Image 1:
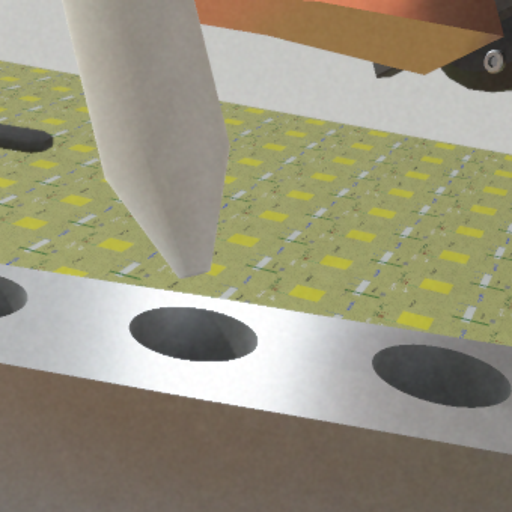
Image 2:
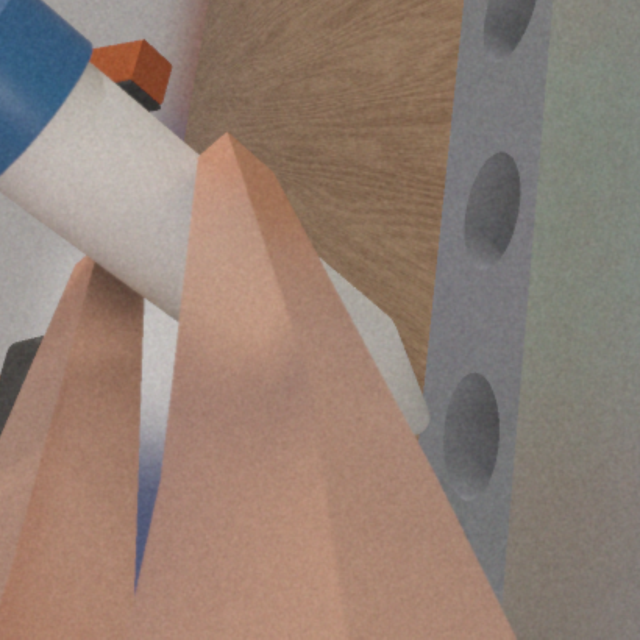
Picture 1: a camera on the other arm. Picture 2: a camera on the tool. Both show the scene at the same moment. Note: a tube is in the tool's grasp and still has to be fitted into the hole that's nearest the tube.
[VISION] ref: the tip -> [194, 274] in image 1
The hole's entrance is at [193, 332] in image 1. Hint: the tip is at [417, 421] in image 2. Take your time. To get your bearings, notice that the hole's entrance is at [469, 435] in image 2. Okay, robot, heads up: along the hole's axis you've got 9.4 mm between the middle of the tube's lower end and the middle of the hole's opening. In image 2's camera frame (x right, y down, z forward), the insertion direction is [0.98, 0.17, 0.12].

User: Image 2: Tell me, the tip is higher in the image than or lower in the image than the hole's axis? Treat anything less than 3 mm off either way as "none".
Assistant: none
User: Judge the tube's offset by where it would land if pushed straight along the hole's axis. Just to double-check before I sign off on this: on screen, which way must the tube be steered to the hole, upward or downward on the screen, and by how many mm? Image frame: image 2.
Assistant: Downward, 1 mm
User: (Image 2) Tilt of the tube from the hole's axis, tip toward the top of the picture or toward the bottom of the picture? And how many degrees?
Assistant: 22° down
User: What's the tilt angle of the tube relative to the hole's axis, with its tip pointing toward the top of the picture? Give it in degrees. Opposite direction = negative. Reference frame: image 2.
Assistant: -22
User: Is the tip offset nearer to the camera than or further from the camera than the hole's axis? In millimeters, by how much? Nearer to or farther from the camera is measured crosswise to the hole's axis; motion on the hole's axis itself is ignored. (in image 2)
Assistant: 1 mm nearer
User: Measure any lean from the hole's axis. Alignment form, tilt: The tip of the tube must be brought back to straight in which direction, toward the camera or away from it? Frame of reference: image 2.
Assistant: The tip must be brought back 25° toward the camera.
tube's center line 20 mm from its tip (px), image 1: [163, 148]
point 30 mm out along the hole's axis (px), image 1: [218, 143]
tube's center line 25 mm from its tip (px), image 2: [315, 340]
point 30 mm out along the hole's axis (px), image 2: [291, 409]
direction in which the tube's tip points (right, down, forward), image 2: [0.71, 0.58, 0.40]
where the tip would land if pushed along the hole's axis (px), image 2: [472, 429]
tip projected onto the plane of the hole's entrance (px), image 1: [187, 329]
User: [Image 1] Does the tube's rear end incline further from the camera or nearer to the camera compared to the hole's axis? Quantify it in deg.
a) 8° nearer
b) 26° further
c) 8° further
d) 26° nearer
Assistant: b
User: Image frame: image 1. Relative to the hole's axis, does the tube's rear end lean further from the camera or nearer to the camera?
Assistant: further
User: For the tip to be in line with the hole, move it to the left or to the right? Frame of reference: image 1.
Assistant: right
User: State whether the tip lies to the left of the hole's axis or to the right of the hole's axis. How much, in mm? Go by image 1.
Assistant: 1 mm left
